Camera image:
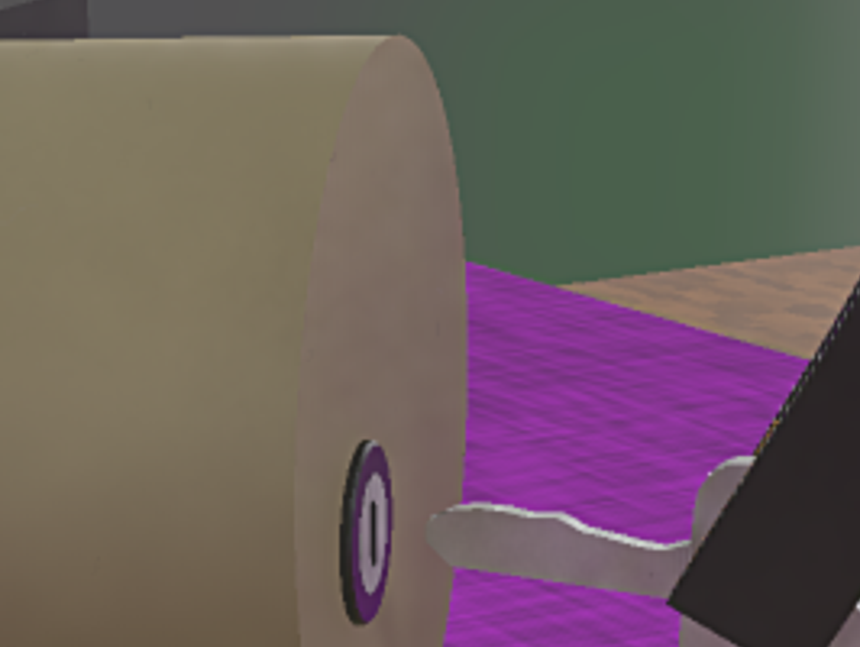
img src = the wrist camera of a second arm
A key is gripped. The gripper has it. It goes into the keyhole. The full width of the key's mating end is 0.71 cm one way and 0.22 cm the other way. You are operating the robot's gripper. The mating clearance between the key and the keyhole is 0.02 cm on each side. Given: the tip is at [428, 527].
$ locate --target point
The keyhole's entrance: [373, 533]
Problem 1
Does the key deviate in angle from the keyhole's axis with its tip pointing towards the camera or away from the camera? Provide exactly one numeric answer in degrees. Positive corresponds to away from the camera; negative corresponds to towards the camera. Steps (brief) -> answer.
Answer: If it were straight, the key would be seen about 78° from end-on
It's seen about 75° from end-on
Its tail end leans 78 - 75 = 3° towards the camera, so its tip points away from the camera
So: 3
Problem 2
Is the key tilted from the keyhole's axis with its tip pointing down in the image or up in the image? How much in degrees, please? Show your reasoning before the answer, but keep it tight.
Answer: Tip at [428, 527]
20 mm back along its center line: [608, 554]
If it were straight, that would be at [612, 535]
The difference has a component of 19.2 px down in the image
At about 9.49 px/mm, that's 19.2 / 9.49 = 2.0 mm
Its tail end leans asin(2.0 / 20) = 6° that way, so its tip points up in the image
So: up, 6 degrees
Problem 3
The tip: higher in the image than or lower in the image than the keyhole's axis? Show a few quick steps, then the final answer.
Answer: Tip at [428, 527], keyhole at [373, 533]
Gap along the axis ≈ 6.7 mm
Pushed straight in, it lands at [368, 525]
Its miss has a component of 7.9 px up in the image
Scale that way ≈ 9.19 px/mm
Offset = 7.9 / 9.19 = 0.9 mm
So: higher
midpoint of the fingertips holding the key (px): [742, 621]
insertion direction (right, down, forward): [-0.95, -0.08, 0.29]
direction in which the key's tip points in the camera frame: [-0.92, -0.19, 0.33]
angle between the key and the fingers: 66 degrees
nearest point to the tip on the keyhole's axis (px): [432, 536]
